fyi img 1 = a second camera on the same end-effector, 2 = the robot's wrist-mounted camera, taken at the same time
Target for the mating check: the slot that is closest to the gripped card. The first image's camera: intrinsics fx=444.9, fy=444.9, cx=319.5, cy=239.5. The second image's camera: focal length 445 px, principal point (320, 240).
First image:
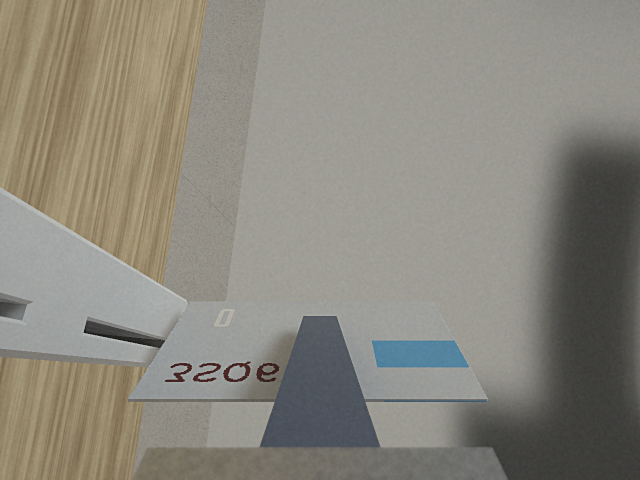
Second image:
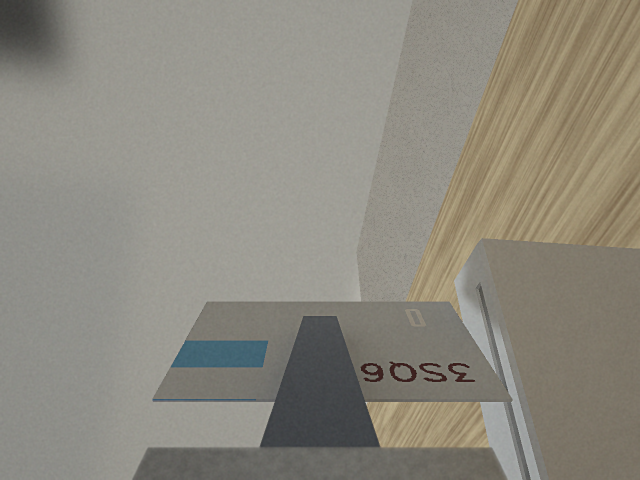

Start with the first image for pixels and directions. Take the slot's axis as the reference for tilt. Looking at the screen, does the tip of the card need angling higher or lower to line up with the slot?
Higher
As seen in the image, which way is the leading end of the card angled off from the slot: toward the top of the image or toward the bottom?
bottom
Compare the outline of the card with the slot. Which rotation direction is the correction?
Clockwise
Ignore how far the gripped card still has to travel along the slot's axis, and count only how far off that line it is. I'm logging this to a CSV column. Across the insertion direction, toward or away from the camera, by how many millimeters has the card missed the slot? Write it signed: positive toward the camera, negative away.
-8.4
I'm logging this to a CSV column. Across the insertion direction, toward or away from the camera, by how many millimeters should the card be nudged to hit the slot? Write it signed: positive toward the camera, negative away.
8.4
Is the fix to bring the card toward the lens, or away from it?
Toward the lens, 8.4 mm.
